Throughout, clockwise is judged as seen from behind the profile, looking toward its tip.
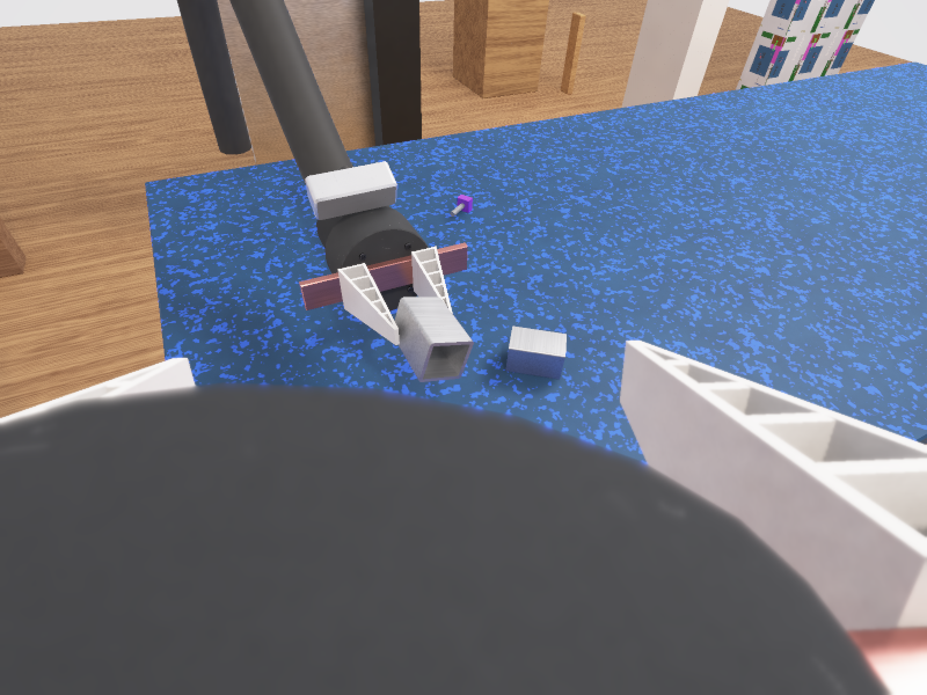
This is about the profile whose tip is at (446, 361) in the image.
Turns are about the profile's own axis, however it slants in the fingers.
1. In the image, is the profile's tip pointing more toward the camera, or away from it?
toward
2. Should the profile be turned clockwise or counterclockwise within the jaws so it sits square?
clockwise
